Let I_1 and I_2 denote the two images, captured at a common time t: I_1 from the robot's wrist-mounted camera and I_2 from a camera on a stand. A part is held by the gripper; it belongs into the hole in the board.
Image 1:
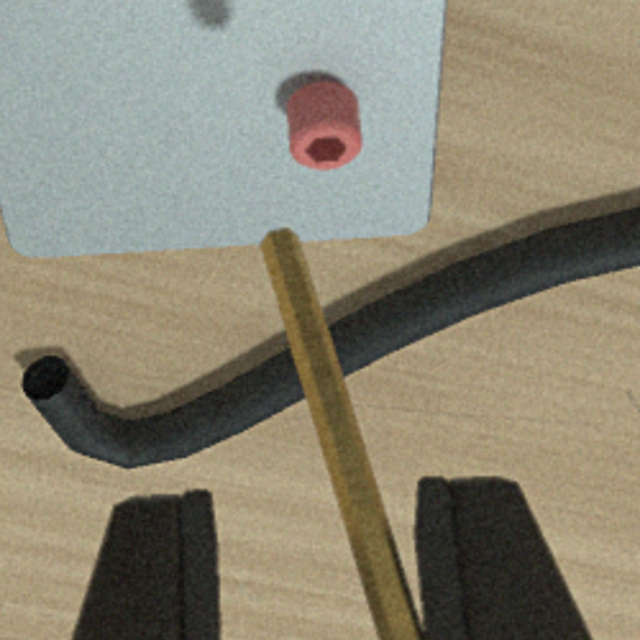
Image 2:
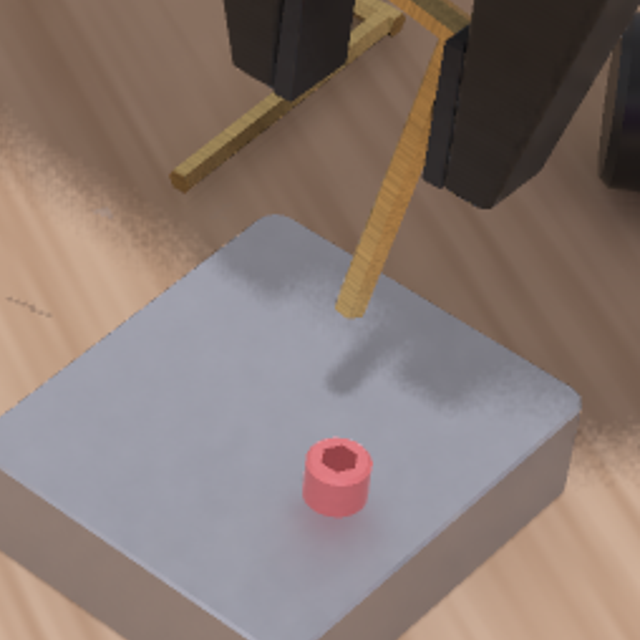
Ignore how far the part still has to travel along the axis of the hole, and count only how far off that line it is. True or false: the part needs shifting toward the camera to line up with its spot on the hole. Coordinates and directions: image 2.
True
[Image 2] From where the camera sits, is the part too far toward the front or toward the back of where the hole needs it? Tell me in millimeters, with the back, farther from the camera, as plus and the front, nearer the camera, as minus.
+6.7 mm
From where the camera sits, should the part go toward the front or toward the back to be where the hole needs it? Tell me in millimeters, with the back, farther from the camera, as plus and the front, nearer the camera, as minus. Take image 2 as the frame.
-6.7 mm
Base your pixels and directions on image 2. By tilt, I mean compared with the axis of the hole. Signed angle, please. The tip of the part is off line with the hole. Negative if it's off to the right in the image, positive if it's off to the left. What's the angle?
9°
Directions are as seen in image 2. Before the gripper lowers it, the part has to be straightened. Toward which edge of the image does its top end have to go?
Left
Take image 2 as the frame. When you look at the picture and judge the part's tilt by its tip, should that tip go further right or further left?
The tip should go further right.
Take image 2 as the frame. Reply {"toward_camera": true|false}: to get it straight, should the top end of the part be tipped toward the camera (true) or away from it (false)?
{"toward_camera": false}
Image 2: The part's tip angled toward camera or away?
away
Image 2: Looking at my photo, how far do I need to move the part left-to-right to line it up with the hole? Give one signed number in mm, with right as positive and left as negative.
+0.8 mm
